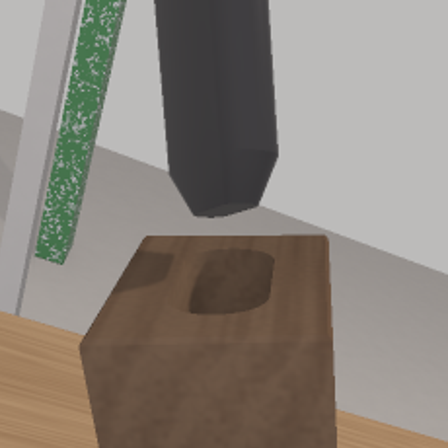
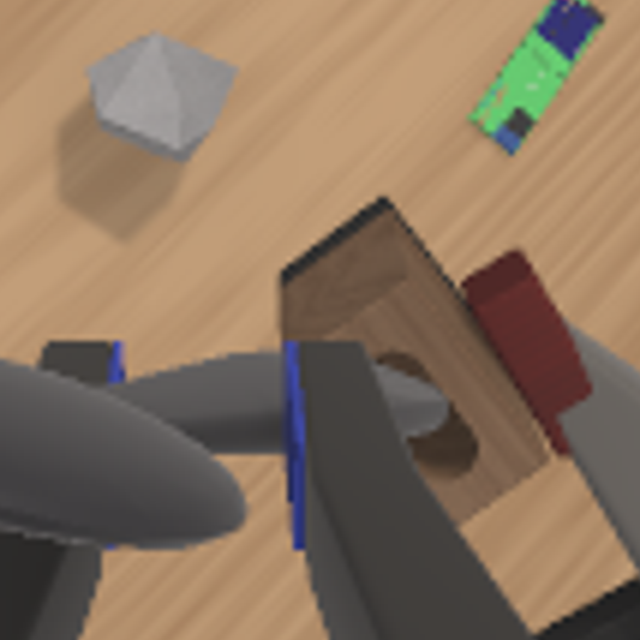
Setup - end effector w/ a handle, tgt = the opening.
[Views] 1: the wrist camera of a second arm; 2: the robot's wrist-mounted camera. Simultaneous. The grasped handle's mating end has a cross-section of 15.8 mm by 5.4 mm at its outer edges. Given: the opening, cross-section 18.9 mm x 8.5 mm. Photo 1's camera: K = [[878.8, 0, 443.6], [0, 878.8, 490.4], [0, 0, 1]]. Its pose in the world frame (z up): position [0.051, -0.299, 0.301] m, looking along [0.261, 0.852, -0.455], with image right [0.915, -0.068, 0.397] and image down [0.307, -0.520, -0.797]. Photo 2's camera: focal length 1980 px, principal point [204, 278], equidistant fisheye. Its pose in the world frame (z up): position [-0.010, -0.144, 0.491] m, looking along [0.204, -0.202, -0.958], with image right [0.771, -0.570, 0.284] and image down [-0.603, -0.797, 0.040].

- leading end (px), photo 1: [224, 210]
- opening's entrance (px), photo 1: [224, 278]
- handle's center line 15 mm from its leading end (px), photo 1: [212, 39]
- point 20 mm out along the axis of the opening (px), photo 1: [198, 29]
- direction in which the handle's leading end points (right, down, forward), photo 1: [0.04, 0.99, 0.17]
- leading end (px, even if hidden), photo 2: [390, 390]
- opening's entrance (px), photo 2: [418, 417]
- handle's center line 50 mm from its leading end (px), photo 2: [296, 401]
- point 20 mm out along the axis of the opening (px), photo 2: [432, 476]
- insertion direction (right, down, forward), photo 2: [0.02, -0.26, 0.97]
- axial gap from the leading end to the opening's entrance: 4.5 mm
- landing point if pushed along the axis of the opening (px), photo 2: [387, 378]
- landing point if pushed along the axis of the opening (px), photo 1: [229, 258]

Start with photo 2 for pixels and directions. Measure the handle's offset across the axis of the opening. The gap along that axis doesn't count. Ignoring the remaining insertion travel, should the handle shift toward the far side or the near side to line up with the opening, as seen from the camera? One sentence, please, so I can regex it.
It should shift toward the far side.

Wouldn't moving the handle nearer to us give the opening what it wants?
No

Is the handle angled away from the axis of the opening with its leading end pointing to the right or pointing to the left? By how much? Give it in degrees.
right, 10°

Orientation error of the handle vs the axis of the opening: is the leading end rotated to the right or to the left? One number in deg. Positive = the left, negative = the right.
-10

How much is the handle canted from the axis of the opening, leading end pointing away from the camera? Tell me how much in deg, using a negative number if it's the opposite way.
20

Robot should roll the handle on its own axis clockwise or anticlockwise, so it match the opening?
clockwise

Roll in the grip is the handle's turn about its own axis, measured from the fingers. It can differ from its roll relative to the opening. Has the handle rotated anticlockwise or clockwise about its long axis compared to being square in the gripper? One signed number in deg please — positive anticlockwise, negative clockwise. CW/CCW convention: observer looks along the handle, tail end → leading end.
-22

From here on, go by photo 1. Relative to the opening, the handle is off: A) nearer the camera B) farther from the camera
B

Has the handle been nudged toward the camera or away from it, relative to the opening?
Away from it

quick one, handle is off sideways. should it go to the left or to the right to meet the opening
to the left
